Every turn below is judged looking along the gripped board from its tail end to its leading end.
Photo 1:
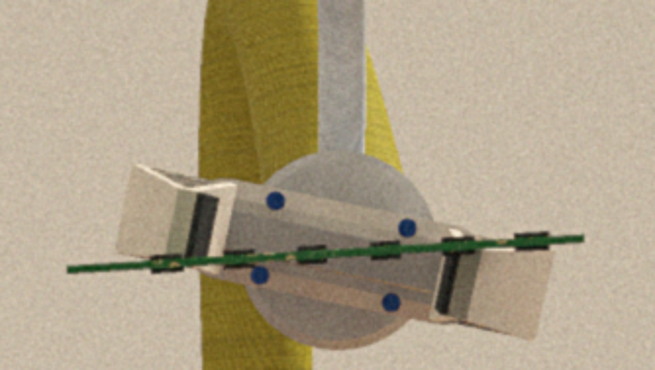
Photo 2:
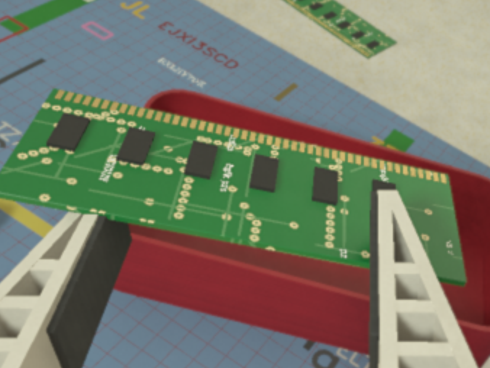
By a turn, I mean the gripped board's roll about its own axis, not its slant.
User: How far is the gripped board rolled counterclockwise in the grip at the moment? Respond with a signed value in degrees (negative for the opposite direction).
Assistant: -15
